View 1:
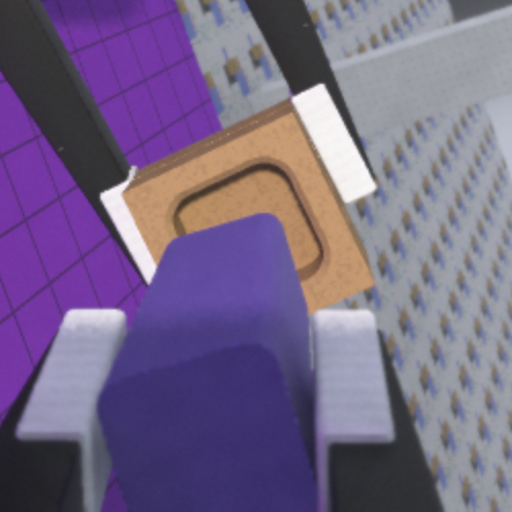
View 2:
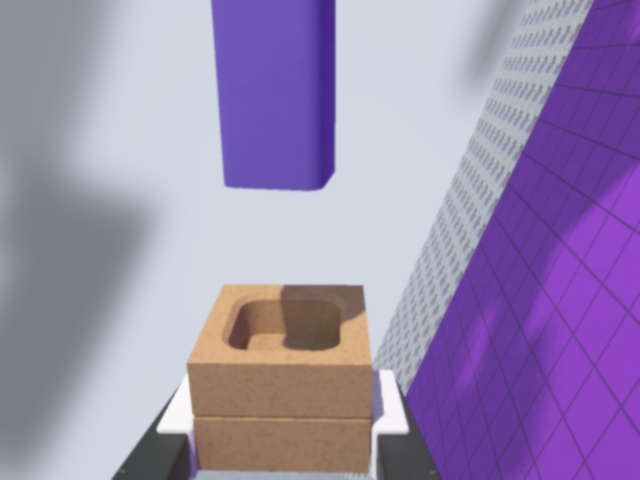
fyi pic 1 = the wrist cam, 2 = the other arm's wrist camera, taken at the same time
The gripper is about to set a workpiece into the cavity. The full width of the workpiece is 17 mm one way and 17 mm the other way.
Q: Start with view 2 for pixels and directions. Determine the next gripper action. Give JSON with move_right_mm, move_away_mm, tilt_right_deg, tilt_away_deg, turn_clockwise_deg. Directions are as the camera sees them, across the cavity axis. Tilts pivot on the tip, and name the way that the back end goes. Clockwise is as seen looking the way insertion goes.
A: {"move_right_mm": 0.0, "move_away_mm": 1.0, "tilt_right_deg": 0, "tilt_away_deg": 0, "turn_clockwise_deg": -9}
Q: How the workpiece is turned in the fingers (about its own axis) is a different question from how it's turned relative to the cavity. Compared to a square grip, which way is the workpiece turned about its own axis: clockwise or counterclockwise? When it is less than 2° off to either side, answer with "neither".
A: counterclockwise
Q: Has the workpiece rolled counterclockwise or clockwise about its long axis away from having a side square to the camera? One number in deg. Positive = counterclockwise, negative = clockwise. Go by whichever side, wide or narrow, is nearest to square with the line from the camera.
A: -15
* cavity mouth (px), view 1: (247, 239)
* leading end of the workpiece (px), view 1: (236, 283)
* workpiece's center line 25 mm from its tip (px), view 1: (225, 346)
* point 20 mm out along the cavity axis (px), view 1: (242, 272)
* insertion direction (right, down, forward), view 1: [0.04, -0.04, 1.00]
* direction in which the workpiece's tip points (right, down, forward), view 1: [0.04, -0.04, 1.00]
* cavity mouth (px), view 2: (287, 318)
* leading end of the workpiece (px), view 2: (282, 177)
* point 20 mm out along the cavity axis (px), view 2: (283, 221)
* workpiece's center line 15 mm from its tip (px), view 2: (279, 89)
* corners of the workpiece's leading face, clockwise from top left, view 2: (219, 187), (250, 166), (337, 168), (321, 192)
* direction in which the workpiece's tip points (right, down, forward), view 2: [0.01, 0.94, 0.35]
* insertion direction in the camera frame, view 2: [0.01, 0.94, 0.35]
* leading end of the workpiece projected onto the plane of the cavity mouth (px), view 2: (287, 320)
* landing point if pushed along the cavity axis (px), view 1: (244, 234)
